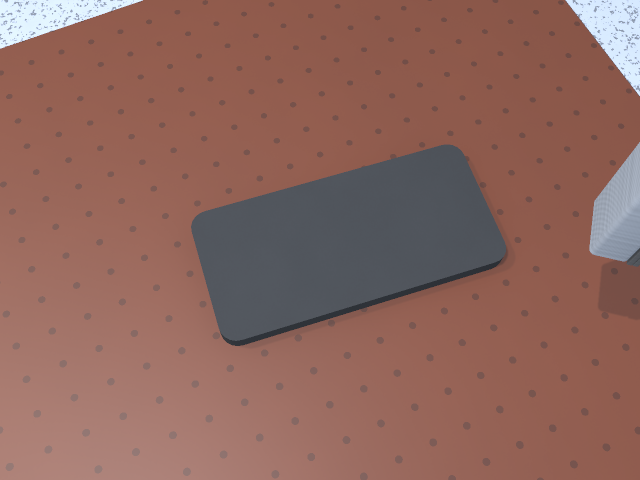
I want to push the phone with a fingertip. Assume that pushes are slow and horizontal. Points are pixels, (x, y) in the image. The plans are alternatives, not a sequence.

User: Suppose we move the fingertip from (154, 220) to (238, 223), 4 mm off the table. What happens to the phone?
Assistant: It slides along with almost no turn.

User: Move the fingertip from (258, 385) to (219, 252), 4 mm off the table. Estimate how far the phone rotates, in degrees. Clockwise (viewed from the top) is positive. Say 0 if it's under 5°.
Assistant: 33

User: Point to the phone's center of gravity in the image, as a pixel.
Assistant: (347, 240)
